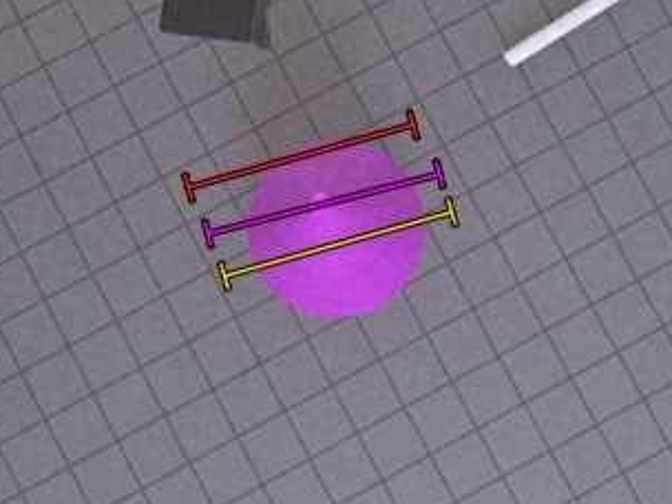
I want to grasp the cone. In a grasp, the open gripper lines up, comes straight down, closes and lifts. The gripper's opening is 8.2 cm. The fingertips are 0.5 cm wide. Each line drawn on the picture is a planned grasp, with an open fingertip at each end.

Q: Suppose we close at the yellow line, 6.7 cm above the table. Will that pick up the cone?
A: No
